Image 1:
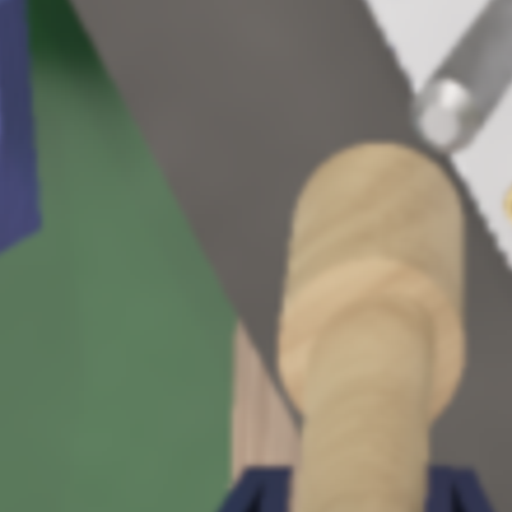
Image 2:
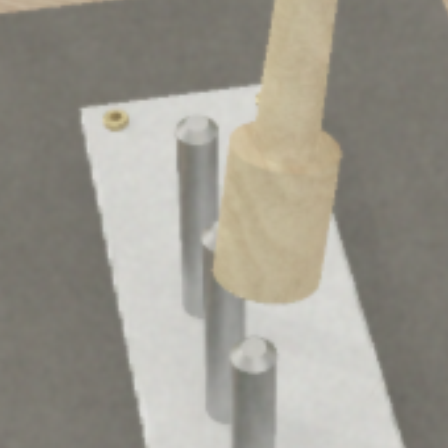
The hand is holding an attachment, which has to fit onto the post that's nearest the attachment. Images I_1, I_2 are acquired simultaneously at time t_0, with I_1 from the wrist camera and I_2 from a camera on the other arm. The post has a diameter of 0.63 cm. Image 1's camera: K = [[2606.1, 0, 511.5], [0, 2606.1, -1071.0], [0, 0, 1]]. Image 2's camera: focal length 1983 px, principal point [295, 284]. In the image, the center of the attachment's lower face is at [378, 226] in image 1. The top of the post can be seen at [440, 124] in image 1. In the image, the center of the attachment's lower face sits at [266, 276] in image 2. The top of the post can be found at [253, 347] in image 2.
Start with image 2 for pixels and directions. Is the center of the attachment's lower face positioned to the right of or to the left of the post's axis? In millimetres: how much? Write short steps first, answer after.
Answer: Leading end at [266, 276], post at [253, 347]
Gap along the axis ≈ 15.2 mm
Pushed straight on, it lands at [265, 352]
Its miss has a component of 11.9 px to the right
Scale that way ≈ 7.6 px/mm
Offset = 11.9 / 7.6 = 1.6 mm
So: Right, 1.6 mm
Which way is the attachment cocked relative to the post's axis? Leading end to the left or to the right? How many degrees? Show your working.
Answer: Leading end at [266, 276]
30 mm back along its center line: [297, 61]
If it were straight, that would be at [268, 102]
The difference has a component of 29.3 px to the right
At about 8.62 px/mm, that's 29.3 / 8.62 = 3.4 mm
Its tail end leans asin(3.4 / 30) = 7° that way, so its leading end points to the left
So: Left, 7°
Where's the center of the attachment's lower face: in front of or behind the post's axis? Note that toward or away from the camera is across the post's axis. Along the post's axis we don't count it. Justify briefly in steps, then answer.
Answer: Image 2: leading end at [266, 276], post at [253, 347]
Image 1: leading end at [378, 226], post at [440, 124]
Let g be the gap along the axis, d the offset away from image 2's camera, and s the offset to the right in image 2
s ≈ 1.6 mm
In image 2 it looks 9.0 mm out along the axis: 0.63 g + 0.77 d = 9.0
In image 1 it looks 8.9 mm out along the axis: 0.5 g - 0.71 d + 0.49 s = 8.9
Solving: g = 15.2 mm, d = -0.7 mm
So: In front
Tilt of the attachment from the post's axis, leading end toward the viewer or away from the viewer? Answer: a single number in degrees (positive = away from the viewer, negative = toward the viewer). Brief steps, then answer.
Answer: Leading end at [266, 276]
30 mm back along its center line: [297, 61]
If it were straight, that would be at [268, 102]
The difference has a component of 50.3 px away from the viewer
At about 5.9 px/mm, that's 50.3 / 5.9 = 8.5 mm
Its tail end leans asin(8.5 / 30) = 16° that way, so its leading end points toward the viewer
So: -16
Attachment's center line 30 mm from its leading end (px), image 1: [365, 440]
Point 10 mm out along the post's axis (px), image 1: [402, 176]
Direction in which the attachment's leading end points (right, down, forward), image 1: [-0.02, 0.00, 1.00]
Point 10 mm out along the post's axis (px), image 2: [254, 297]
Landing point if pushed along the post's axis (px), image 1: [437, 144]
